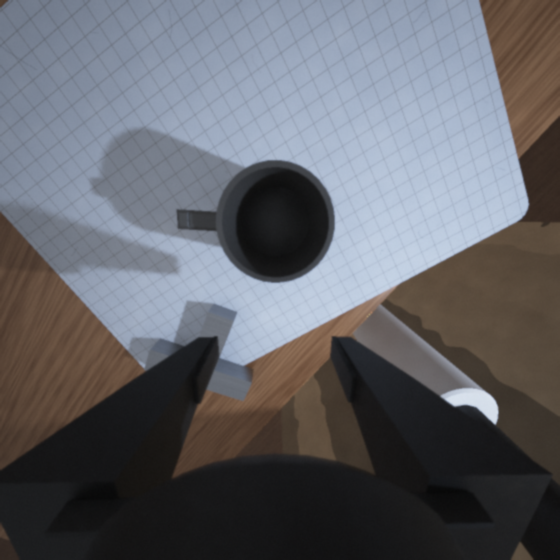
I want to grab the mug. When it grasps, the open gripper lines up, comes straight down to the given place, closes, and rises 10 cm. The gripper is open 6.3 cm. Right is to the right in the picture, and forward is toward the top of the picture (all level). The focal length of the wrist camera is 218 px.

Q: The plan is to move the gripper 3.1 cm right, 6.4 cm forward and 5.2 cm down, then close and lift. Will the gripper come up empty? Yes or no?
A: No

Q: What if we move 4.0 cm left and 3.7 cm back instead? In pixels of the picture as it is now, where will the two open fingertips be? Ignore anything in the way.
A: (156, 400) and (260, 399)

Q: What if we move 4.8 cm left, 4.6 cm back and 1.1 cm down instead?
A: (155, 398) and (250, 397)

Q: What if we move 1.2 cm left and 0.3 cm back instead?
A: (198, 351) and (309, 350)

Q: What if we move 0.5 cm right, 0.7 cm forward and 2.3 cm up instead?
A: (215, 362) and (354, 361)

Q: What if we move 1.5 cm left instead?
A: (192, 346) and (304, 346)

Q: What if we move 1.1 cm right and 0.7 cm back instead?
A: (239, 357) and (348, 356)

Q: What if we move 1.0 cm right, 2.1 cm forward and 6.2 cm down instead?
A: (247, 279) and (325, 279)
